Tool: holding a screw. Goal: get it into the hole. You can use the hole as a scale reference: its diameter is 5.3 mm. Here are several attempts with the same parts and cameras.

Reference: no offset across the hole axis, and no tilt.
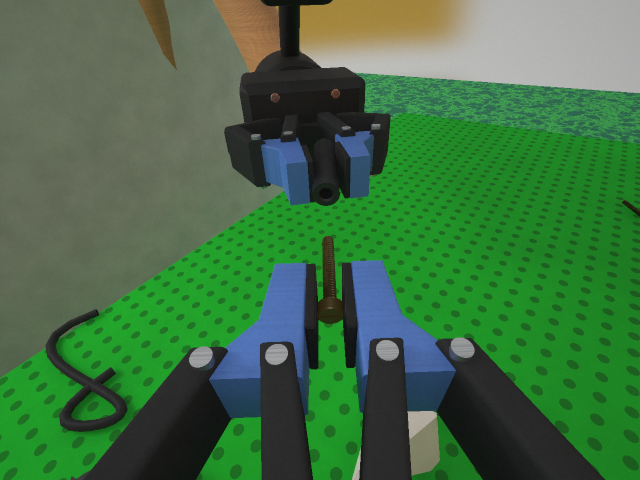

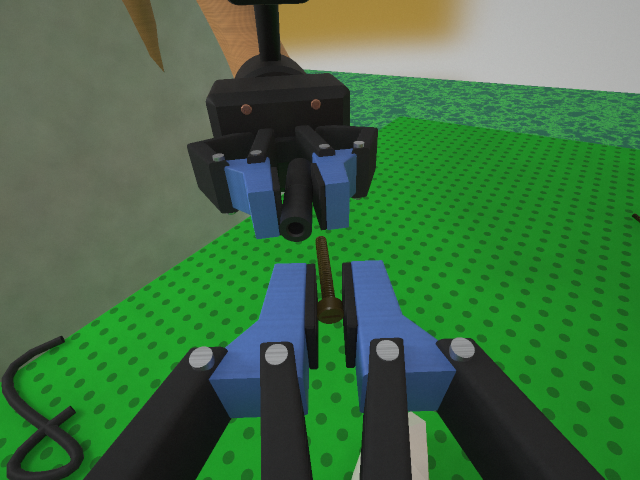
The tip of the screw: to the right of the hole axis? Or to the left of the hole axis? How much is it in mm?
Right, 9 mm

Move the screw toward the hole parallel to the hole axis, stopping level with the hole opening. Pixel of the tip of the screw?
(320, 235)

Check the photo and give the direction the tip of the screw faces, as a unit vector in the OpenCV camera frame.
[-0.11, -0.65, 0.75]
